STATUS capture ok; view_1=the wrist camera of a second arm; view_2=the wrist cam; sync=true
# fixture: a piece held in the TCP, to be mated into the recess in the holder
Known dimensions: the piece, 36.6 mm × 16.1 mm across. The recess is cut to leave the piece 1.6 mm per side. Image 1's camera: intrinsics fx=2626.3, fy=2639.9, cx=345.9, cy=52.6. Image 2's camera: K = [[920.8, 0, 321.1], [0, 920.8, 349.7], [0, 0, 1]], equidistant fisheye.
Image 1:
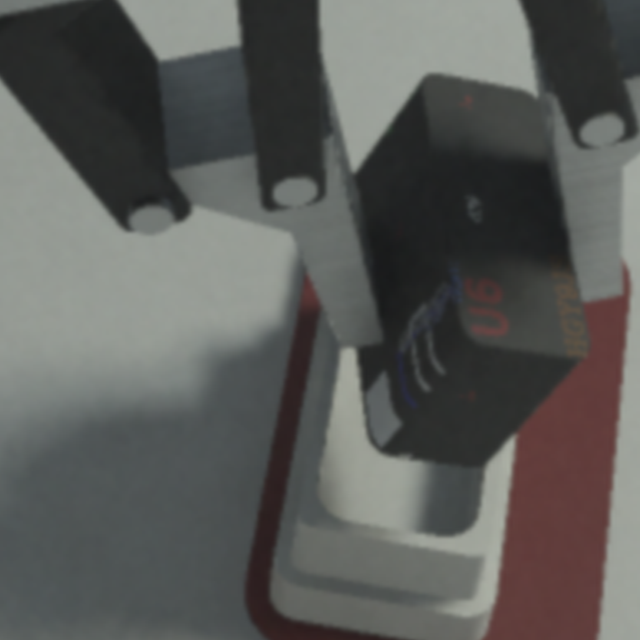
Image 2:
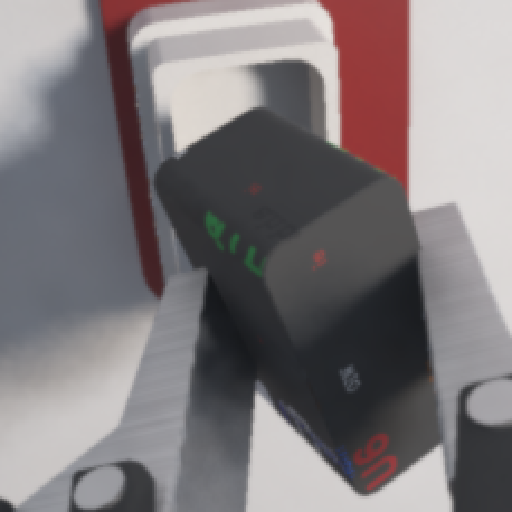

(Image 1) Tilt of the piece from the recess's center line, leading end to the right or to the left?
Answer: left

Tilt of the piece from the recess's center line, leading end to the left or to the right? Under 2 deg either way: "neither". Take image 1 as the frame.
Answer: left

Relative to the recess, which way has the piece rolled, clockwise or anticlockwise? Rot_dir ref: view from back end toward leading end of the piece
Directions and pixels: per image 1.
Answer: anticlockwise

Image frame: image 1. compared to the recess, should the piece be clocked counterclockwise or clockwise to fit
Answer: clockwise

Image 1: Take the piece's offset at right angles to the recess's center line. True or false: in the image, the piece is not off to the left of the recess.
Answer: False

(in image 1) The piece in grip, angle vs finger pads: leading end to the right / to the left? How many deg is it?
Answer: 33 deg left
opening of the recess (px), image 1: (416, 387)
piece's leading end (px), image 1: (411, 326)
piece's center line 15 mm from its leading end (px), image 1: (468, 255)
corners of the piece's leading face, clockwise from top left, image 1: (332, 187), (451, 207), (495, 472), (368, 455)
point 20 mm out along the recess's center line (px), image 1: (435, 289)
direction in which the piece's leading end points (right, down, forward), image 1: [-0.41, 0.60, 0.69]
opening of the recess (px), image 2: (257, 207)
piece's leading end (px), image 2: (261, 259)
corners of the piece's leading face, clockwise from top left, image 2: (144, 171), (267, 97), (353, 329), (256, 397)
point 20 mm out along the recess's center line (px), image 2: (290, 290)
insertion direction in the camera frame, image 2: [-0.24, -0.59, 0.77]
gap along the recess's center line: 12.3 mm
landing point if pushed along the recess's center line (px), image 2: (243, 210)
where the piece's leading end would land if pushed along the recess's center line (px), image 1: (400, 385)
